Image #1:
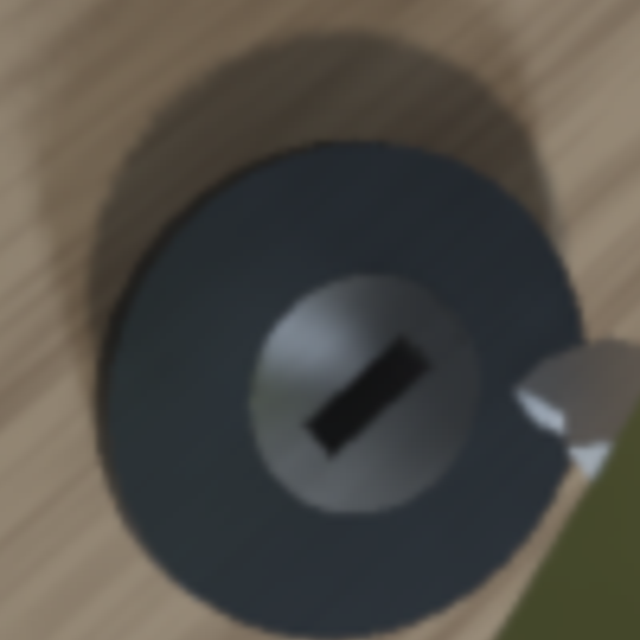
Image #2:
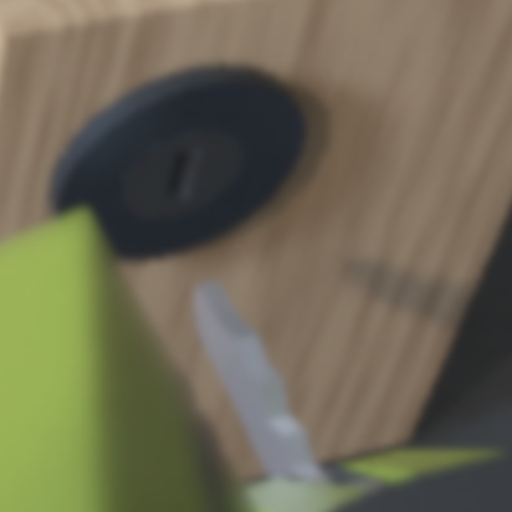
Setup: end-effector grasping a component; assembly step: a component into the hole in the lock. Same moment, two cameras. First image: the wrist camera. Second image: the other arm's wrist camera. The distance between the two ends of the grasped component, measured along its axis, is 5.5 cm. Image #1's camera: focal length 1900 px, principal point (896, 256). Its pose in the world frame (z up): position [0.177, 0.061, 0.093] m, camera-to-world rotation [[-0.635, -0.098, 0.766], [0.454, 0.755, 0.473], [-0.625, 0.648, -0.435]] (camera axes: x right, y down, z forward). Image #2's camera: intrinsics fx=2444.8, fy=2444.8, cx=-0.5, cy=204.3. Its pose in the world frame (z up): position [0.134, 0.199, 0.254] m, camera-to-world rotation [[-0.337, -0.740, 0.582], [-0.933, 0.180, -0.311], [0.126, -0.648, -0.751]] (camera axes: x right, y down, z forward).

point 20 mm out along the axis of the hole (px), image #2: (260, 325)
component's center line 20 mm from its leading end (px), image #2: (286, 447)
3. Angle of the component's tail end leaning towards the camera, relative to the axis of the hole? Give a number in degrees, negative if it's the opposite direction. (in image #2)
0
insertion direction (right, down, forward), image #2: [-0.34, -0.74, 0.58]
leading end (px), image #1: (540, 391)
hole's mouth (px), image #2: (182, 175)
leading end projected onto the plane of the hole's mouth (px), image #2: (162, 204)
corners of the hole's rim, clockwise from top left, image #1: (300, 424), (406, 329), (434, 365), (331, 460)
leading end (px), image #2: (206, 289)
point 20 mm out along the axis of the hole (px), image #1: (548, 459)
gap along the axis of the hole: 12 mm
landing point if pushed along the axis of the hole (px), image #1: (439, 359)
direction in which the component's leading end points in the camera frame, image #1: [-0.64, -0.10, 0.77]
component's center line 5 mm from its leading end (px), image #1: (589, 406)
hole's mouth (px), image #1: (369, 394)
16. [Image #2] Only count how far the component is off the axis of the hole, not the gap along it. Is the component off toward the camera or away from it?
away
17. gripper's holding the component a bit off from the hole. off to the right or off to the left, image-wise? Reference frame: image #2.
to the left
